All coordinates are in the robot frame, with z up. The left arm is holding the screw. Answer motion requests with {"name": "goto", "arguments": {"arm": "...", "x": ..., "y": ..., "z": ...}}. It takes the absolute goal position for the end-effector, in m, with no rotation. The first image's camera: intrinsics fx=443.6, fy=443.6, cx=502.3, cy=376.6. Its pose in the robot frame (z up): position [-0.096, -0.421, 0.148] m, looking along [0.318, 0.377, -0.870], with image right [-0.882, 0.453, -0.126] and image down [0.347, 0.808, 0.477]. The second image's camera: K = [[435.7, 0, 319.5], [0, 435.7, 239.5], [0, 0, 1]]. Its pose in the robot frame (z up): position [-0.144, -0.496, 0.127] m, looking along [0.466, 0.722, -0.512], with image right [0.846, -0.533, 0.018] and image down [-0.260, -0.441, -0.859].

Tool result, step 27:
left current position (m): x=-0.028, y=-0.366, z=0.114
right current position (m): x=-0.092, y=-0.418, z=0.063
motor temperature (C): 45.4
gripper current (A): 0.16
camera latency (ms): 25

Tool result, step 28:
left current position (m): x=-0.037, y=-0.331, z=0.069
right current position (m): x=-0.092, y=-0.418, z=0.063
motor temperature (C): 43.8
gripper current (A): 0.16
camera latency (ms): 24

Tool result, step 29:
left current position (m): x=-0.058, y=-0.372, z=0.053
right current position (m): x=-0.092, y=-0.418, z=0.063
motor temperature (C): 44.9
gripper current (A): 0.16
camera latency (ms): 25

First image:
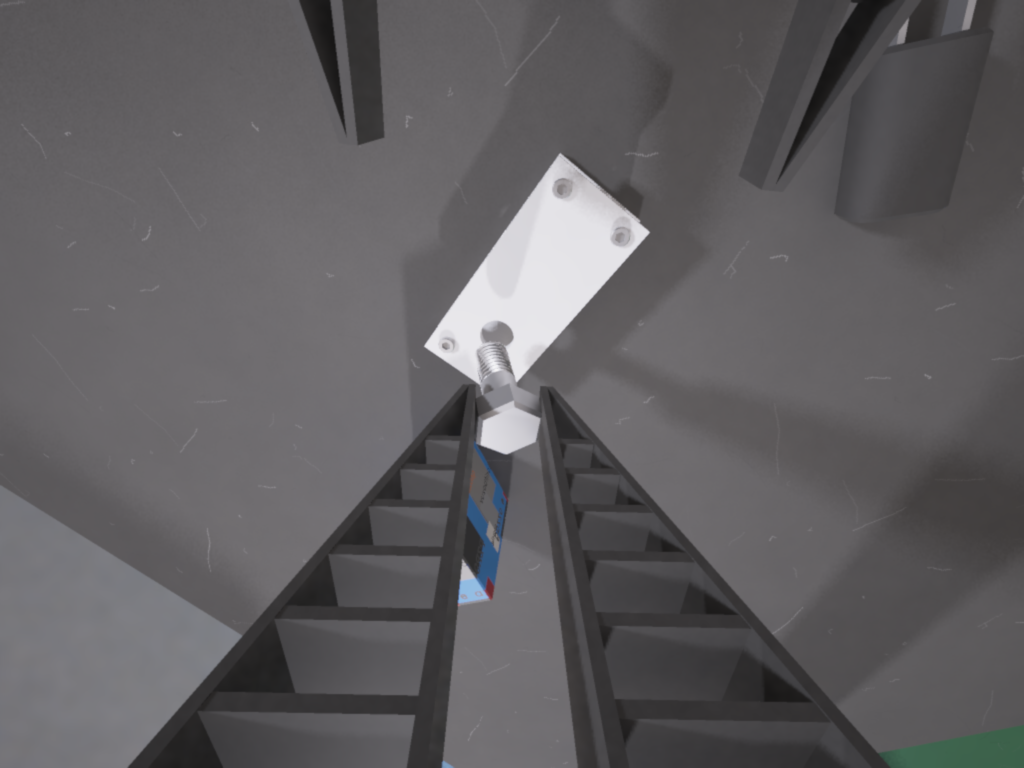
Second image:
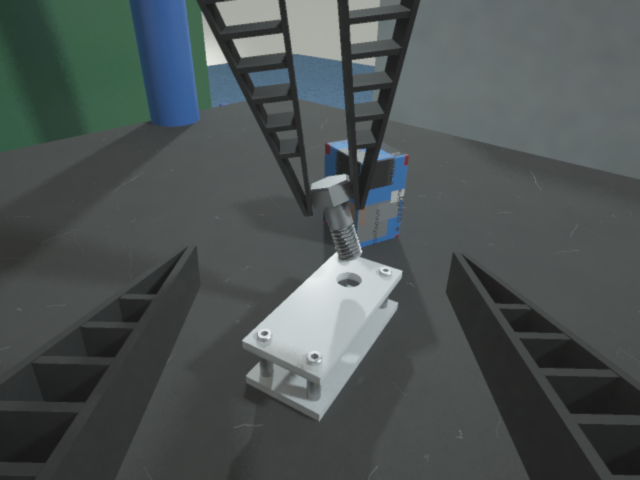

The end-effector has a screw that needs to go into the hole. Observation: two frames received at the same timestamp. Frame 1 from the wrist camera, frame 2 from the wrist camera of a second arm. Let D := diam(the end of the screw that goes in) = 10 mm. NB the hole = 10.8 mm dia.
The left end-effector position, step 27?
x=-0.028, y=-0.366, z=0.114
